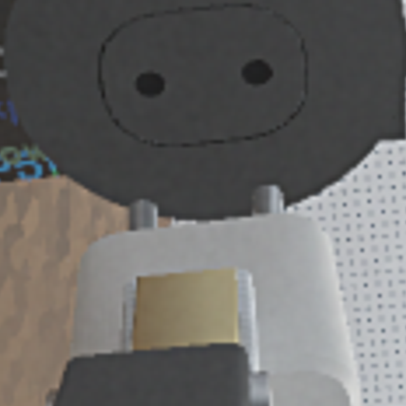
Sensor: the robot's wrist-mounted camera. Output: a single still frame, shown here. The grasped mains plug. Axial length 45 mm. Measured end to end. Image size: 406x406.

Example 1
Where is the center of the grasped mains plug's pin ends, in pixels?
(204, 201)

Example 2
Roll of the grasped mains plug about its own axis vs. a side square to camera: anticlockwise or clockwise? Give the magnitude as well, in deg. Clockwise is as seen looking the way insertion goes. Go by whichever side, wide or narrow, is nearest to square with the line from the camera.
5 degrees anticlockwise

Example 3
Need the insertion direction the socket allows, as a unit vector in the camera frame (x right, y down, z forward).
[0.00, -0.58, 0.81]

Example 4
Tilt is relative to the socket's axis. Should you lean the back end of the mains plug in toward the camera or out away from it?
away

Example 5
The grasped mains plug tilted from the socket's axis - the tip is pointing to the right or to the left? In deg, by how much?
1 degree left

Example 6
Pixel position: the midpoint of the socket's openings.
(203, 78)

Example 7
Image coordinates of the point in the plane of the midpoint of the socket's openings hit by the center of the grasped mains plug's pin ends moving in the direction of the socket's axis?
(203, 77)

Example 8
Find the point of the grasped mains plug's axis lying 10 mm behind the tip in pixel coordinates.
(206, 245)

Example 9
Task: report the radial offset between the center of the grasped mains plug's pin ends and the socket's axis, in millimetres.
0
